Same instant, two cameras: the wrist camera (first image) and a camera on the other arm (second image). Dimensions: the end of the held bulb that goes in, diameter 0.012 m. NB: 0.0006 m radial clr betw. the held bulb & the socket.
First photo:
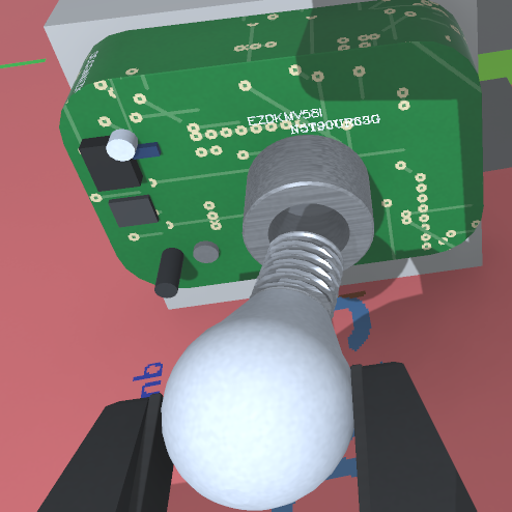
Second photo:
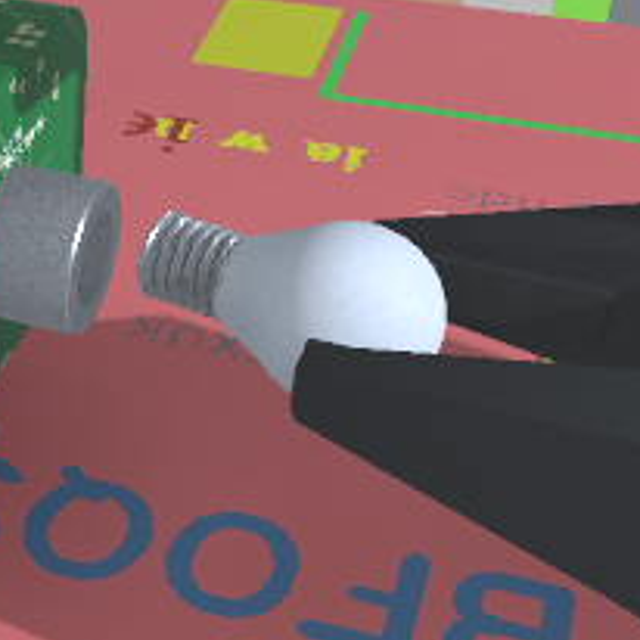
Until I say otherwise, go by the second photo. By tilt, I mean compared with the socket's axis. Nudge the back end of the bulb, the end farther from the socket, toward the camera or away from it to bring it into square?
Away from it

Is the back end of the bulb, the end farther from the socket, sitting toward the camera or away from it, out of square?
Toward the camera

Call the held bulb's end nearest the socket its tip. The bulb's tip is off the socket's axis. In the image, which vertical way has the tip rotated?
Up

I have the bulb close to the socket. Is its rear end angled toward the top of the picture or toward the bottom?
Bottom

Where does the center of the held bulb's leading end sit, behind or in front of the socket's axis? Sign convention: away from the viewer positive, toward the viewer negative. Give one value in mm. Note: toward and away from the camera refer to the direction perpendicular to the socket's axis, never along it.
-1.6
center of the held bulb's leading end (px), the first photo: (306, 257)
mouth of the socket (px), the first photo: (309, 234)
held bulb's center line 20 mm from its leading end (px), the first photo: (274, 366)
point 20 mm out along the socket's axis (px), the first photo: (310, 330)
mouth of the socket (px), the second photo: (95, 259)
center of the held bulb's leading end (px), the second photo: (158, 253)
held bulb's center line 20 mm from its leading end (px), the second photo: (298, 299)
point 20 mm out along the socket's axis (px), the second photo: (242, 291)
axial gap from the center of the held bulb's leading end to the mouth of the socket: 8.5 mm
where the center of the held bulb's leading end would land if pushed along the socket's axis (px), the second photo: (96, 240)
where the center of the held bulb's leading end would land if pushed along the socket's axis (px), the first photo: (306, 220)

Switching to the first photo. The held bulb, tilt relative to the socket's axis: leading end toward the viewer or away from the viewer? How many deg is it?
1° toward
